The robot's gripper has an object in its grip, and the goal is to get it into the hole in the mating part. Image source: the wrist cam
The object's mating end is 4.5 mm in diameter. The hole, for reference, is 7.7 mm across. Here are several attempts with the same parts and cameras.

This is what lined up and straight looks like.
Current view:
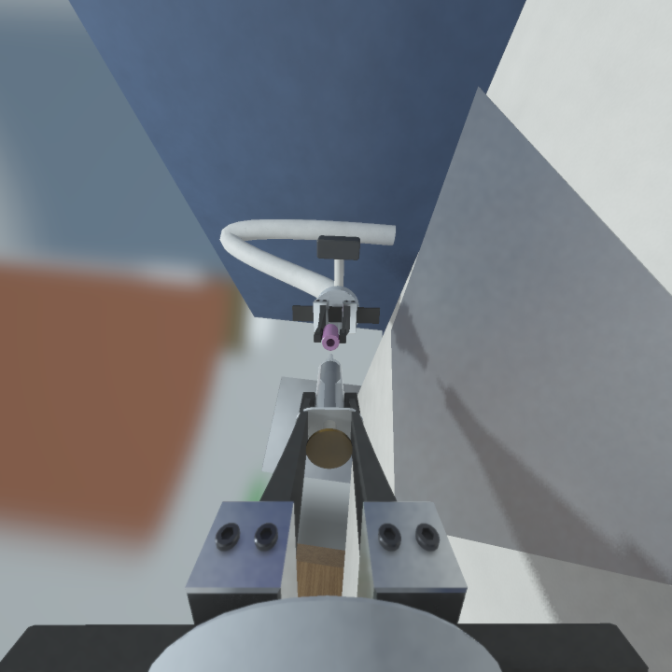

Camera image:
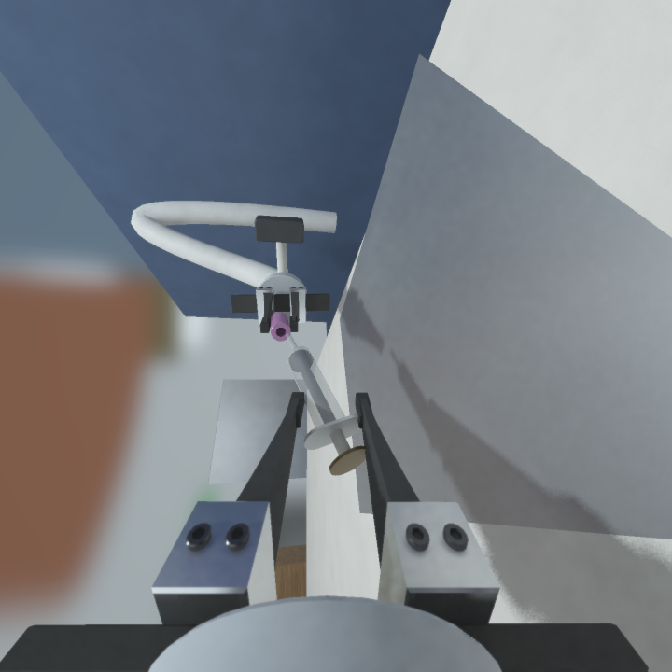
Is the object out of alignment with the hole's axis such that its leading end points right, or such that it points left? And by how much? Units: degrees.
left, 10°

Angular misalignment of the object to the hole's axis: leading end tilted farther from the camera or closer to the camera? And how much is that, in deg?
closer, 20°
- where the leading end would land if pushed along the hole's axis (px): (286, 328)
